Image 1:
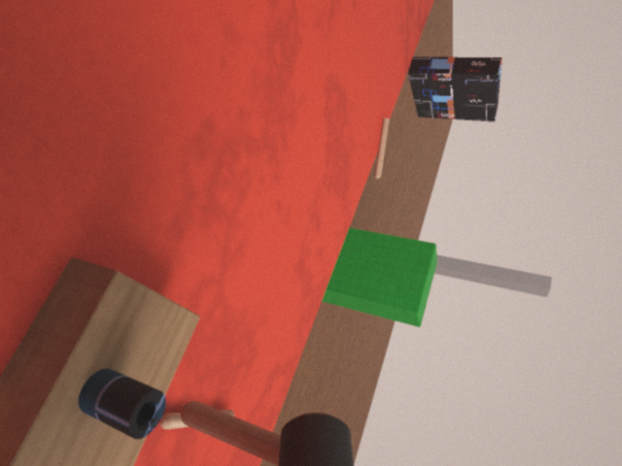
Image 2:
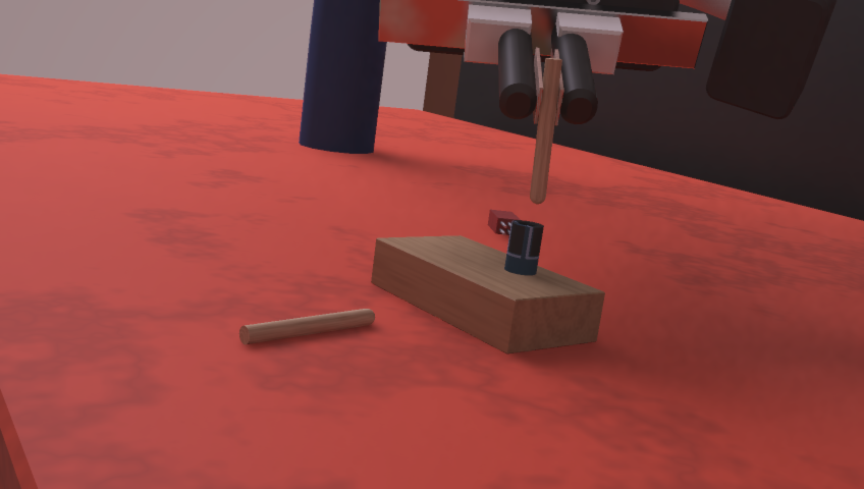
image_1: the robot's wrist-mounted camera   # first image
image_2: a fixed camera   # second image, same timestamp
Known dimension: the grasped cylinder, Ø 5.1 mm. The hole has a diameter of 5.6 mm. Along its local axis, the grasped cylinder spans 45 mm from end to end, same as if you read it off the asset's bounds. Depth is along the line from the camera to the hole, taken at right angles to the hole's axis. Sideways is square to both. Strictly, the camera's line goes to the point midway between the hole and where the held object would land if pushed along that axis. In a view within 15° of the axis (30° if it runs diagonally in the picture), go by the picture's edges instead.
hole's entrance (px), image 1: (148, 414)
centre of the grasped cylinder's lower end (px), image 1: (183, 409)
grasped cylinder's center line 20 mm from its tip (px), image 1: (263, 443)
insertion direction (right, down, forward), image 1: [-0.90, -0.17, 0.41]
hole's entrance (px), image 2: (527, 223)
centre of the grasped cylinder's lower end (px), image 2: (536, 203)
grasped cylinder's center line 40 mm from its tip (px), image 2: (551, 76)
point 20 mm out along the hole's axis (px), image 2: (537, 162)
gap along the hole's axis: 7.4 mm
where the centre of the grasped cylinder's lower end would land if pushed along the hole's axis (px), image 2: (533, 226)
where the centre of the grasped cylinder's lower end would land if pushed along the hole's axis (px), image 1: (158, 398)
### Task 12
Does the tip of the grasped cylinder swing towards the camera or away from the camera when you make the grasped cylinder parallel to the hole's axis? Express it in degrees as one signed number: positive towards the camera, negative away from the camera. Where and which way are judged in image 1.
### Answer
-3
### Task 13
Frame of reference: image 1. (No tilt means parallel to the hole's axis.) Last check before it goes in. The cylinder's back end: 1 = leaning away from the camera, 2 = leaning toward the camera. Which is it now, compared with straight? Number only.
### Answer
1
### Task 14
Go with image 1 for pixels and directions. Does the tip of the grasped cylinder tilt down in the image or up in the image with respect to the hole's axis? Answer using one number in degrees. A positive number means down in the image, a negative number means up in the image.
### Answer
1
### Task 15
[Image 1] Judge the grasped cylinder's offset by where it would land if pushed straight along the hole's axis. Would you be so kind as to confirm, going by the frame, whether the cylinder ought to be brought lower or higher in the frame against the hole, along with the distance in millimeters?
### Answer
Lower, 3.7 mm
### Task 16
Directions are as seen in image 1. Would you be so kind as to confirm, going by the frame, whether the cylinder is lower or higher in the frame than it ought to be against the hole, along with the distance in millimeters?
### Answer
Higher, 3.7 mm
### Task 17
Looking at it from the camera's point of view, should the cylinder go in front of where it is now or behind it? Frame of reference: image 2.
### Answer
behind
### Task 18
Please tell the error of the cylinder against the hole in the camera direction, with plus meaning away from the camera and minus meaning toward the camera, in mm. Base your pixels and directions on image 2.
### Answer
-3.2 mm
